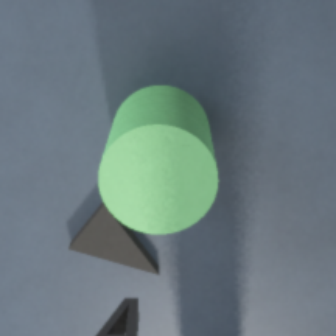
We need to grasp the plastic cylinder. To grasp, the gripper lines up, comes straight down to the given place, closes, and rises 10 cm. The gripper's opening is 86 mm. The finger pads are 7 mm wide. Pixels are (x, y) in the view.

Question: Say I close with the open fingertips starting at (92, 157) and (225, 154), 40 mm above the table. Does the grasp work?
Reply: Yes.
